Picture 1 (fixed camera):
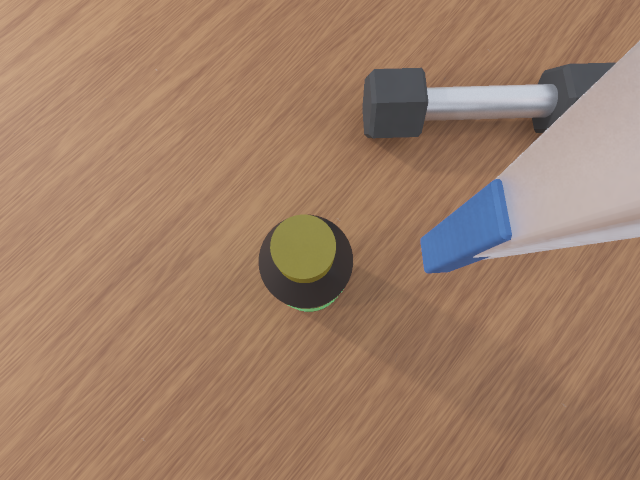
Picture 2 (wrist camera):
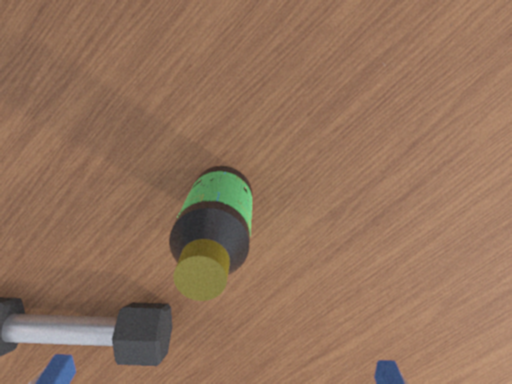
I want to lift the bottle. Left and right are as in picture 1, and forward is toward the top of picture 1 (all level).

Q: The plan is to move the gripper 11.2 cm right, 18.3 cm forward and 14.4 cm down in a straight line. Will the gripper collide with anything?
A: No.
